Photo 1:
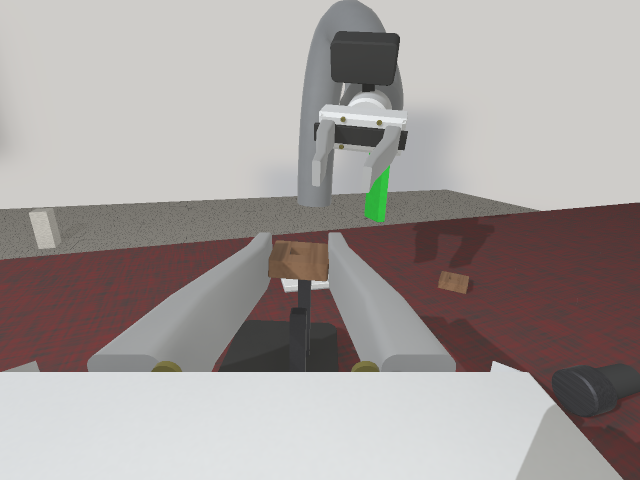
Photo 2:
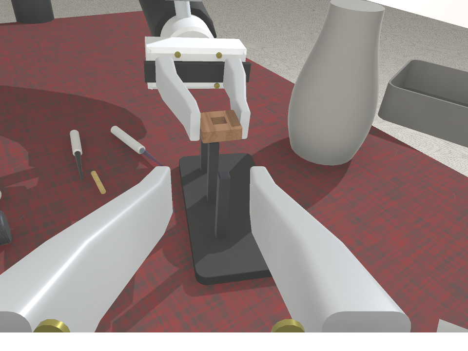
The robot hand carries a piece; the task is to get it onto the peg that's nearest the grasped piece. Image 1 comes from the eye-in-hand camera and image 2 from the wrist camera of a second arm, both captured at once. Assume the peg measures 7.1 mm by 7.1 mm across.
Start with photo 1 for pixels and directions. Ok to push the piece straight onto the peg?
Not yet. Tilt the piece's back end 3° left, pivoting on its leading end. Move the piece 13.0 mm toward the camera. Then push it straight on.
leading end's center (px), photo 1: (299, 267)
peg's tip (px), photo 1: (298, 310)
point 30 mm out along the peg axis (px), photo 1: (299, 246)
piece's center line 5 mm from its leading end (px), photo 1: (300, 257)
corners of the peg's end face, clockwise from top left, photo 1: (292, 307), (305, 307), (304, 314), (291, 314)
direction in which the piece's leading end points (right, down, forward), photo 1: [-0.08, 0.94, 0.32]
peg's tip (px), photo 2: (213, 140)
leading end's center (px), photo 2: (218, 131)
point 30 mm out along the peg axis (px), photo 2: (215, 101)
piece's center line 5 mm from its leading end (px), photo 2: (218, 124)
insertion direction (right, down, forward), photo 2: [-0.07, 0.80, 0.60]
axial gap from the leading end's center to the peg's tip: 15.0 mm
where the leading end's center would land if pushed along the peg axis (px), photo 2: (217, 150)
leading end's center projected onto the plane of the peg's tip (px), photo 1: (299, 296)

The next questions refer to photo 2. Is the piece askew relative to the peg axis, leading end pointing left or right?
right
